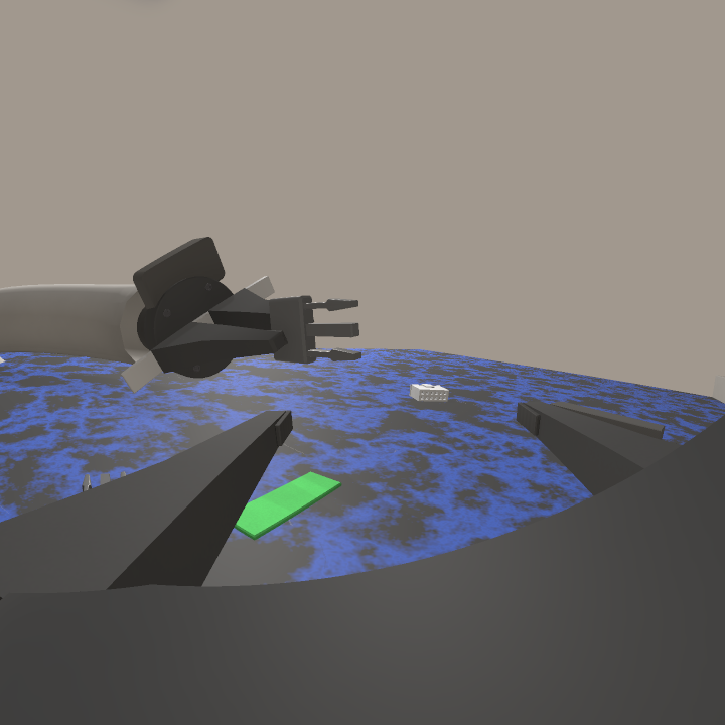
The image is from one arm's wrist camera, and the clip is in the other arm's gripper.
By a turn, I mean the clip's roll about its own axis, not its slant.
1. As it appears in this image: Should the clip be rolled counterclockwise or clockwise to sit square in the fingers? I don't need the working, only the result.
Counterclockwise
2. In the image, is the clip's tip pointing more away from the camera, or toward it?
Toward
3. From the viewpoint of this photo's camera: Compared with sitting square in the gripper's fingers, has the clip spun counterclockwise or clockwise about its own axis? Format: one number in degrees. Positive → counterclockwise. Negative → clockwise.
-24
